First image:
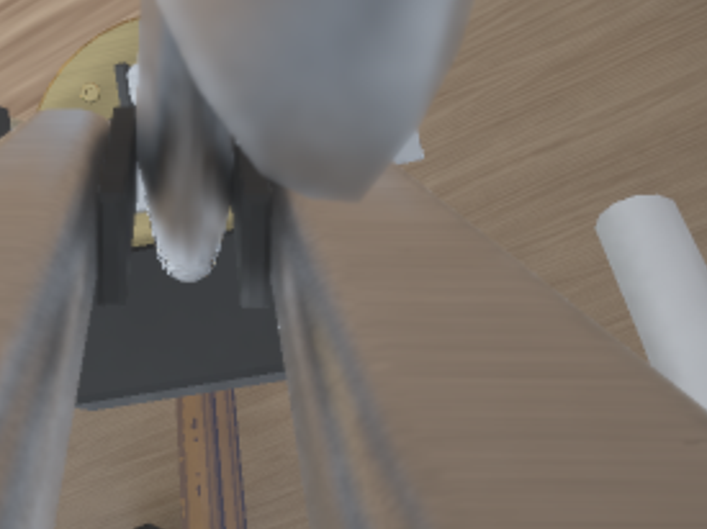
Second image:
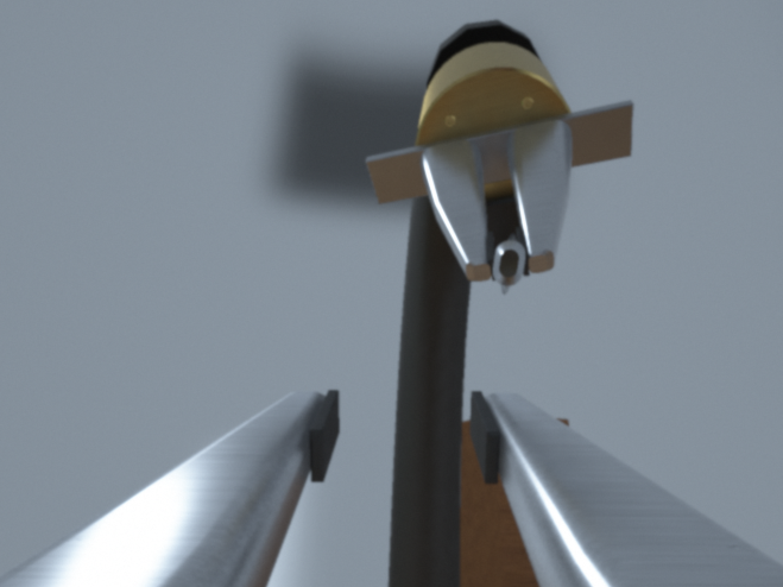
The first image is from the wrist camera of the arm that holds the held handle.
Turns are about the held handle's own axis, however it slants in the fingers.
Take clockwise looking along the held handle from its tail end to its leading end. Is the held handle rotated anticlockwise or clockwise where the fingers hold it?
Anticlockwise

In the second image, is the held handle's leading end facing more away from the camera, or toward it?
Toward

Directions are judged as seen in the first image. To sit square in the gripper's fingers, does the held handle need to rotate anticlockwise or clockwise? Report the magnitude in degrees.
Clockwise, 16°

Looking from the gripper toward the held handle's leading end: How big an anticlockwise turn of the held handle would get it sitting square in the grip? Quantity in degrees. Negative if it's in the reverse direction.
-16
